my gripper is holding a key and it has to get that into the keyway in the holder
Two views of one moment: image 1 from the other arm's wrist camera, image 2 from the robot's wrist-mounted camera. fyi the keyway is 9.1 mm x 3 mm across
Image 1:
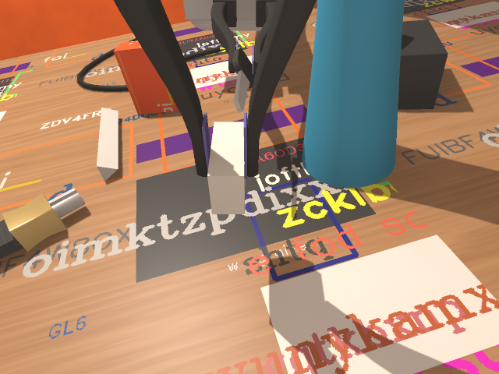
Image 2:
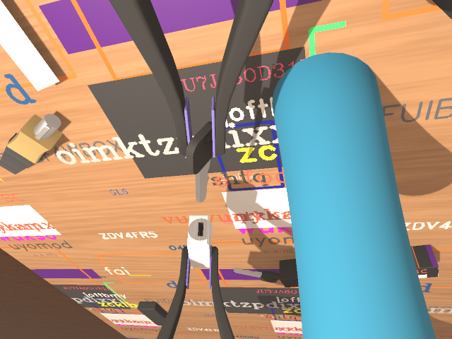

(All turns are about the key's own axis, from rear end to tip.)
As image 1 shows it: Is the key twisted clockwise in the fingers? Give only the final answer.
No

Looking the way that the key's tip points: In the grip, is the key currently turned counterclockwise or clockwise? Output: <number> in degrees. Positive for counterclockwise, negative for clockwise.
-31.9
